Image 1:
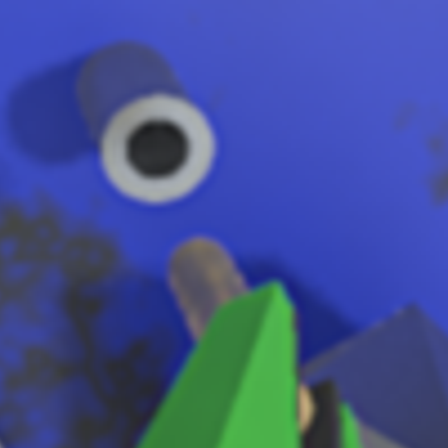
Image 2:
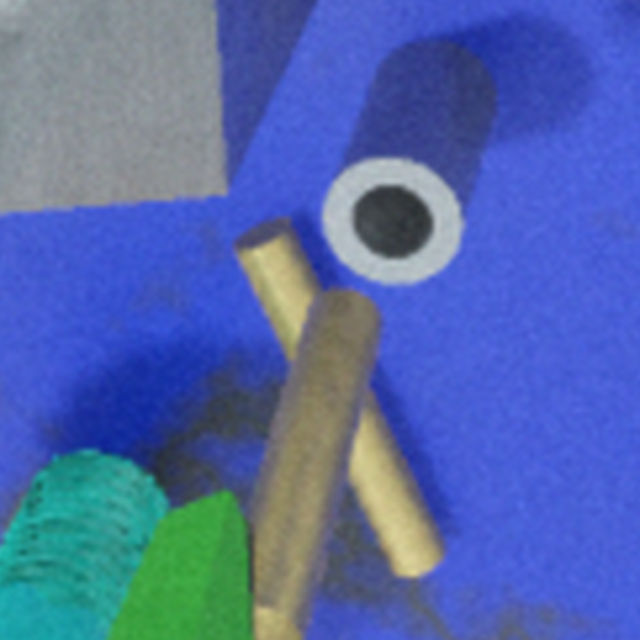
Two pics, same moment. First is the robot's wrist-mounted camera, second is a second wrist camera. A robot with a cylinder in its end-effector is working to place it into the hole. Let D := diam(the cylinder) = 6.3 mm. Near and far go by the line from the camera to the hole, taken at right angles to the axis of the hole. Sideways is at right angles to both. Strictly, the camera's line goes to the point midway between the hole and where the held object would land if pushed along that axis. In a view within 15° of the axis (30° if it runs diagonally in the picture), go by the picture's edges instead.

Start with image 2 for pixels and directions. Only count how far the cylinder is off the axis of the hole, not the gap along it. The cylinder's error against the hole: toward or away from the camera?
Toward
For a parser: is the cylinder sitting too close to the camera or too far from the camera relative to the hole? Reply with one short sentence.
It is too close to the camera.
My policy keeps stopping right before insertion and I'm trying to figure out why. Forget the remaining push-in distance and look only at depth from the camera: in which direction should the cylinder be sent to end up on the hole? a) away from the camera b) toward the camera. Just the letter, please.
a
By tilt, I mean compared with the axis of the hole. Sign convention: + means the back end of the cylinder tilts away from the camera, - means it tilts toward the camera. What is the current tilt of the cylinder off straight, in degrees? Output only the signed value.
+3
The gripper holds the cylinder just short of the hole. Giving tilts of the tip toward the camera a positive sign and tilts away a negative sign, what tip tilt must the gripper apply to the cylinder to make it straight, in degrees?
-3°
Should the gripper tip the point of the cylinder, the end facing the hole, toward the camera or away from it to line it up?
Away from it
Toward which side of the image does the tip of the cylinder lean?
Left
